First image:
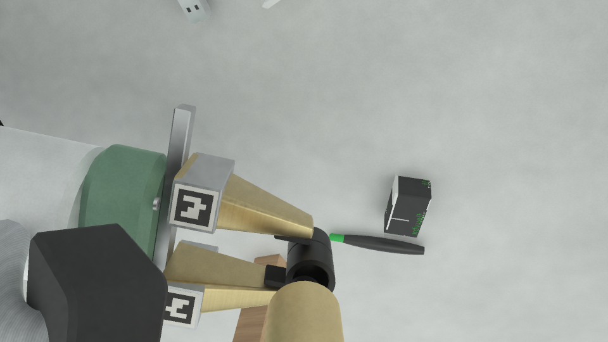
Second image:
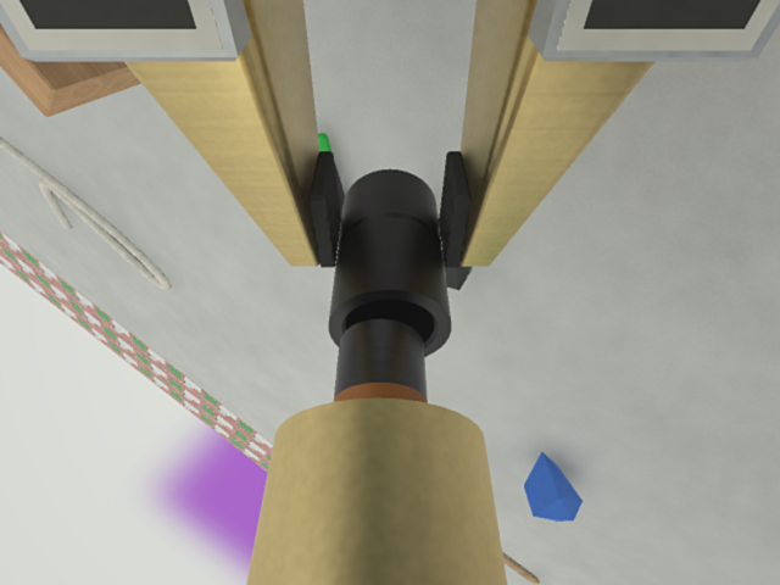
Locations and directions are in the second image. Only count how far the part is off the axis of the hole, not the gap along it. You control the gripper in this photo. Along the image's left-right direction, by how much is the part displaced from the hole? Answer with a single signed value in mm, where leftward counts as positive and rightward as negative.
+1 mm
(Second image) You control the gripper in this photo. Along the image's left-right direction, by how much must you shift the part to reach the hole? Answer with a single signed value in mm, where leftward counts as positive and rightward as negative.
-1 mm
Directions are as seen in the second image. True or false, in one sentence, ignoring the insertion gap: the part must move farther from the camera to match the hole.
True, it must move farther from the camera.
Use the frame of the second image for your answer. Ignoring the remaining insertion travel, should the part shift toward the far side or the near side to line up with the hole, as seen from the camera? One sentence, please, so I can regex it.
It should shift toward the far side.
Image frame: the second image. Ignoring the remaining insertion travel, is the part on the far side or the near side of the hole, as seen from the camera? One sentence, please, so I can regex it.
It is on the near side.
